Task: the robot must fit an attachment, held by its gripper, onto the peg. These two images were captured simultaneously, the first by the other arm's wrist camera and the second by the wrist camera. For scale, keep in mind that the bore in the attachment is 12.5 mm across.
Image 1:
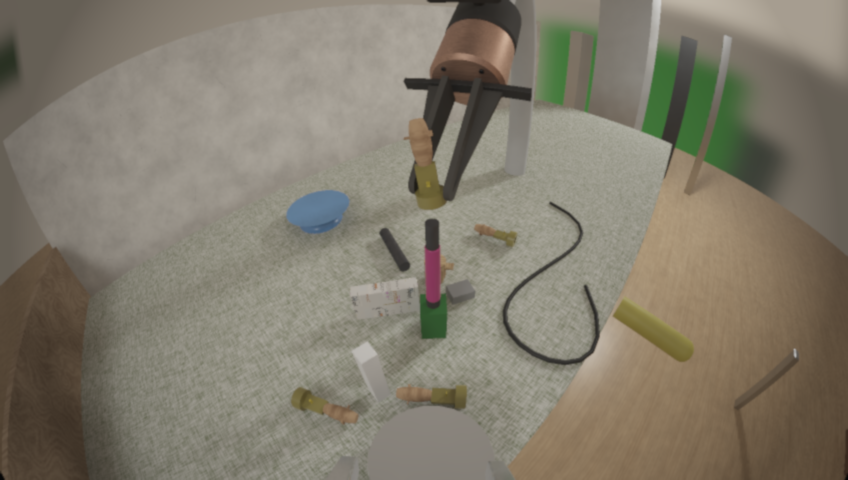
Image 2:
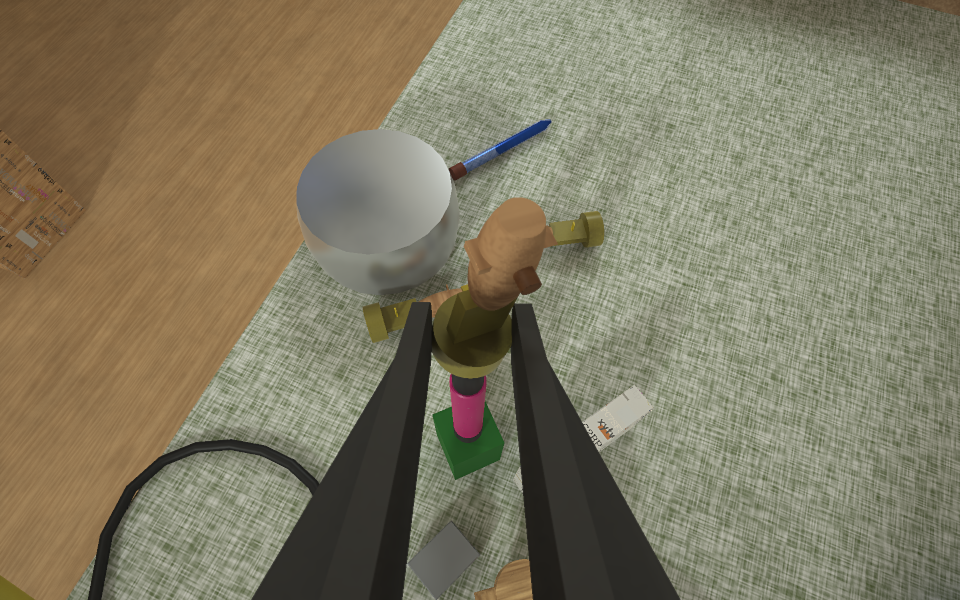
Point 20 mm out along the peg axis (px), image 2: (467, 333)
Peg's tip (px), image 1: (432, 222)
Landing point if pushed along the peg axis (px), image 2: (468, 361)
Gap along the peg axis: 18.1 mm
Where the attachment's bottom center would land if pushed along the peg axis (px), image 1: (432, 221)
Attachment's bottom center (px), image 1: (432, 202)
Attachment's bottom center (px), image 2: (468, 341)
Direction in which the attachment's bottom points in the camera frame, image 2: [-0.17, 0.44, 0.88]
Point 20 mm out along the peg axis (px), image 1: (431, 201)
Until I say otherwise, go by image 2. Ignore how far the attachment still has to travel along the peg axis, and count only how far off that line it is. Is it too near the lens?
Yes
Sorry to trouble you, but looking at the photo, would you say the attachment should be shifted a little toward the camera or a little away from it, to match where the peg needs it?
away
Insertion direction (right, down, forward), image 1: [0.03, 0.79, 0.62]
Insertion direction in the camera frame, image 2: [-0.01, 0.44, 0.90]
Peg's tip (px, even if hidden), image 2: (467, 356)
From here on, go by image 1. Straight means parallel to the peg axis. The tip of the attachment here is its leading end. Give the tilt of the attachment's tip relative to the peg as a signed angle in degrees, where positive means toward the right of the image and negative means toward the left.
+9°
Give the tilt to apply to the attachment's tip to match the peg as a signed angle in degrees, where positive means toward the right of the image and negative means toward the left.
-9°
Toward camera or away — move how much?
1.7 mm toward the camera.
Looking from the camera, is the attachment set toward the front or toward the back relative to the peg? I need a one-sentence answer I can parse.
It is set toward the back.
